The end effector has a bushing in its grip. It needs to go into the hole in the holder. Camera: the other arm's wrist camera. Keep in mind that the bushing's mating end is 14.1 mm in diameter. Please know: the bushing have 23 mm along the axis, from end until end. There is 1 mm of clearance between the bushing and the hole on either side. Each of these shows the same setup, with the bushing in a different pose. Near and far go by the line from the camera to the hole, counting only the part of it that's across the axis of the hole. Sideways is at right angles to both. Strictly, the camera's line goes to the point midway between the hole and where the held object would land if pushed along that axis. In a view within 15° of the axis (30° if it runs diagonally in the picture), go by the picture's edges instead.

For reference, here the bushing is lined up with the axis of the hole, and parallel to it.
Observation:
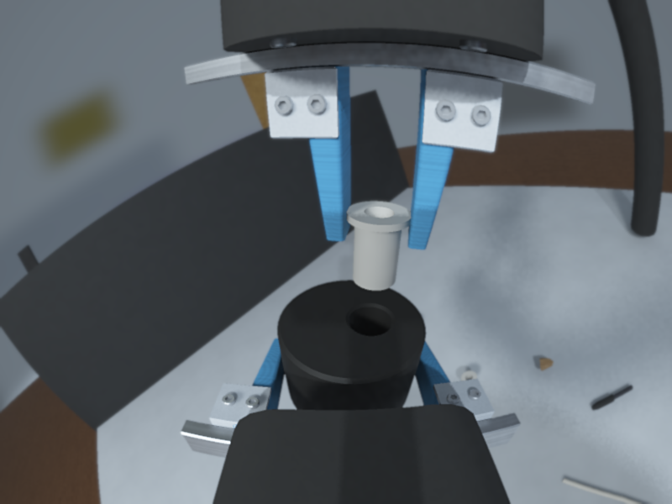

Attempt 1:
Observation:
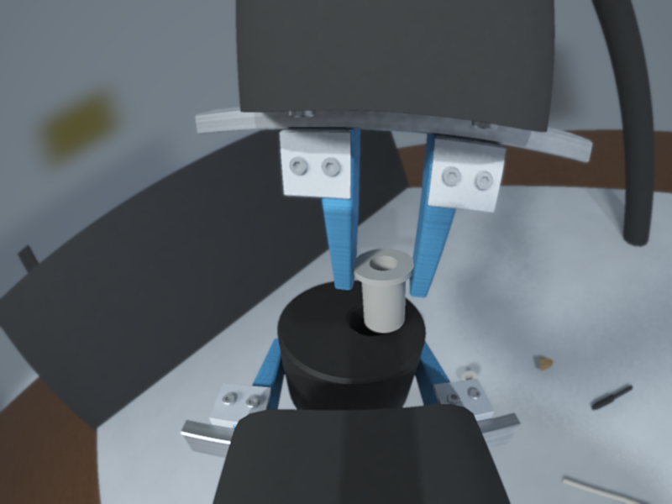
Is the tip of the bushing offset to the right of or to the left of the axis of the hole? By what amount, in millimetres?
Right, 4.9 mm
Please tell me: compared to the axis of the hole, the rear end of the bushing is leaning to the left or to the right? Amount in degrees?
Left, 6 degrees
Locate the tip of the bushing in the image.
(384, 318)
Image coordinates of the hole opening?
(370, 318)
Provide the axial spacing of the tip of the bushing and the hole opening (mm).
2.7 mm

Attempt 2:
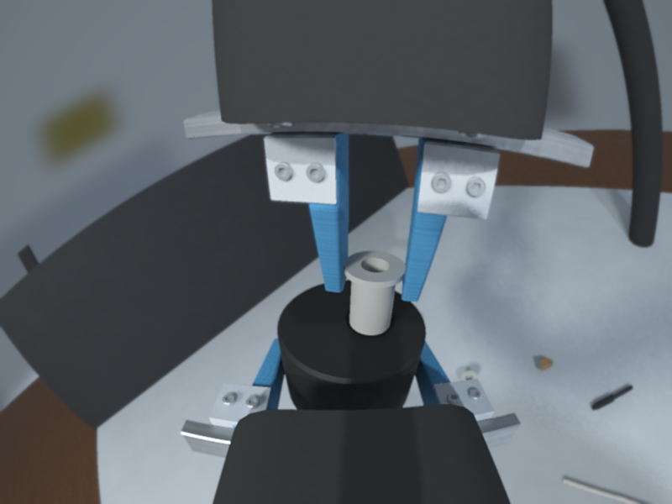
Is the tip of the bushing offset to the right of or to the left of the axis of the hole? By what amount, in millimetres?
Left, 0.1 mm
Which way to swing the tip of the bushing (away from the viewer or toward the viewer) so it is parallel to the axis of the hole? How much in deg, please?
Away, 1 degree
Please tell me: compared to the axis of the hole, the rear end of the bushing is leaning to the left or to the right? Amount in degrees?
0 degrees
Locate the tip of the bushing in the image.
(369, 321)
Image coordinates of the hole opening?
(370, 318)
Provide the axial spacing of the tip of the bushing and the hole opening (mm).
2.1 mm

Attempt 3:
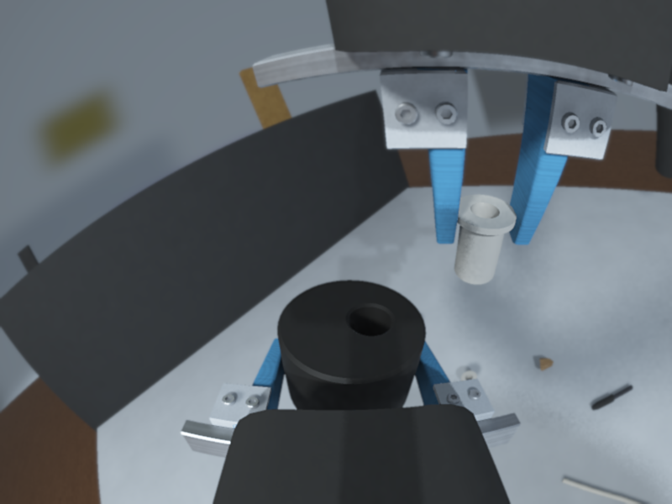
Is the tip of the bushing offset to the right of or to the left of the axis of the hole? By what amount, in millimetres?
Right, 32.4 mm
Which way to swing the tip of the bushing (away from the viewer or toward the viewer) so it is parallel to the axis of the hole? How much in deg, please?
Toward, 12 degrees
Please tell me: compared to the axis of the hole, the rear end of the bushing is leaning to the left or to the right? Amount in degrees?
Left, 5 degrees
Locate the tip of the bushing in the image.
(474, 269)
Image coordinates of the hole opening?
(370, 318)
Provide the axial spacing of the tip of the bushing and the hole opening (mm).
22.9 mm

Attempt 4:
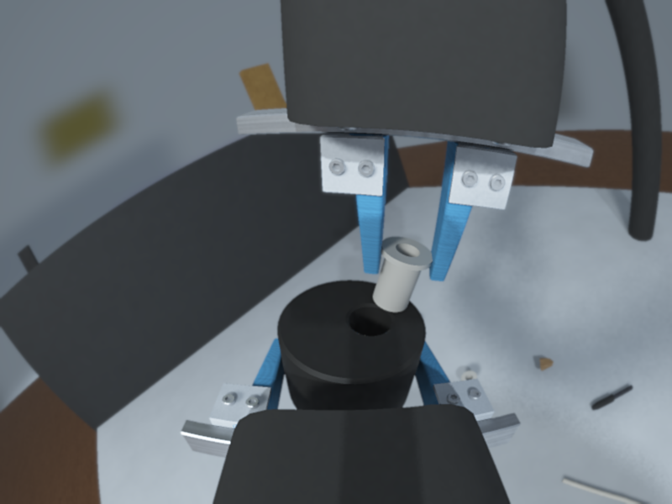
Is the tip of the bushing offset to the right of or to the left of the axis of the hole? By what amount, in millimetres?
Right, 6.6 mm
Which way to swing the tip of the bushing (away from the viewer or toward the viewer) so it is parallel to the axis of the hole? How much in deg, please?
0 degrees
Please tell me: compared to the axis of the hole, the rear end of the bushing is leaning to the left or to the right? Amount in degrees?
Right, 10 degrees
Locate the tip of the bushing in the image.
(390, 299)
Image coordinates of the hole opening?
(370, 318)
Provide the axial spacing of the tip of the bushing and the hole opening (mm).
1.3 mm
